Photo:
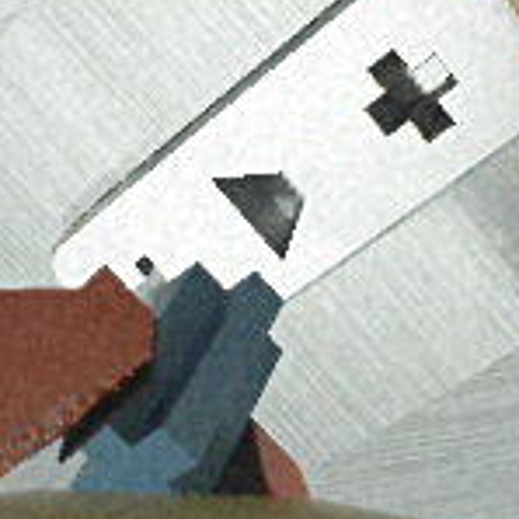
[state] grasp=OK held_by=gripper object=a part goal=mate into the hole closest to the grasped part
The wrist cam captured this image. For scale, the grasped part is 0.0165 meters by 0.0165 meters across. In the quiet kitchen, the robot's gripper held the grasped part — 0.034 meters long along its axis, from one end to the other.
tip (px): (226, 315)
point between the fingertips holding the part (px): (165, 403)
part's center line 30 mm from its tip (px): (144, 453)
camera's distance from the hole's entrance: 24.5 cm
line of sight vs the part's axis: 37 degrees
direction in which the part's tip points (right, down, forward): [0.37, -0.51, 0.78]
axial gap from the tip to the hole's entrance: 82.2 mm
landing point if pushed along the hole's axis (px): (367, 105)

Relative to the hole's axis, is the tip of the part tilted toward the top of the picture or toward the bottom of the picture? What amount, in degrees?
up, 3 degrees

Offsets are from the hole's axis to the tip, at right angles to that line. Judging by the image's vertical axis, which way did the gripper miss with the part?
Down

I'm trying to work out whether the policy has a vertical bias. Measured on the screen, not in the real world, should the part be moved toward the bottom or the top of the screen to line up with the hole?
Top

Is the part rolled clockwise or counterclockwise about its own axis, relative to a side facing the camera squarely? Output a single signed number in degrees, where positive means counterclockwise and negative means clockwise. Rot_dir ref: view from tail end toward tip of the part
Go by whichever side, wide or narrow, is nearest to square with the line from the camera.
-20

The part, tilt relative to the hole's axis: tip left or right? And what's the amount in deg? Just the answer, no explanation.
left, 1 degree
